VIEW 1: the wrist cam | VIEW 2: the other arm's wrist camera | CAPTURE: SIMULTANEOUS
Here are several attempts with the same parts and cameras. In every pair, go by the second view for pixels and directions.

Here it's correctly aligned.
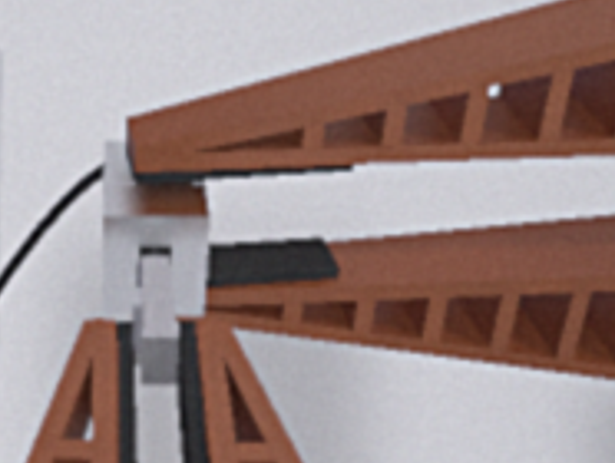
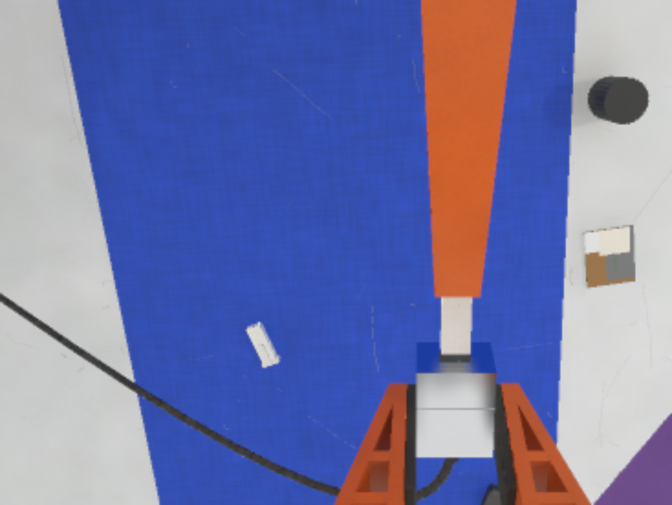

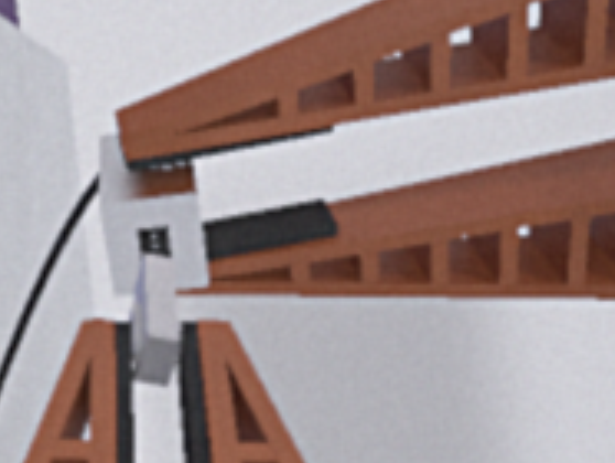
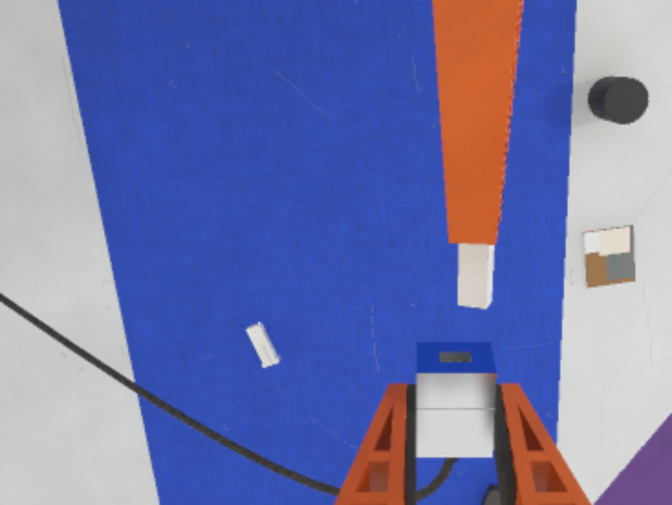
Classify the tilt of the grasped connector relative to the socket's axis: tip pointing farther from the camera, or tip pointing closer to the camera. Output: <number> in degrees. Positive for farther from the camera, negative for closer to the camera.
+0.1
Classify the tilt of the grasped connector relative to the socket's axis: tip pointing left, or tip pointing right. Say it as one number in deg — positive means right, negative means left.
0.0
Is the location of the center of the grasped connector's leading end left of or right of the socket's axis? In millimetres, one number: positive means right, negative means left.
+4.3
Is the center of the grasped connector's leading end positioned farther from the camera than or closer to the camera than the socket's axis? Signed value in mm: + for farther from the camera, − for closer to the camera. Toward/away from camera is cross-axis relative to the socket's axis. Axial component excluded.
+0.5
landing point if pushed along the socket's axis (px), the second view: (472, 356)
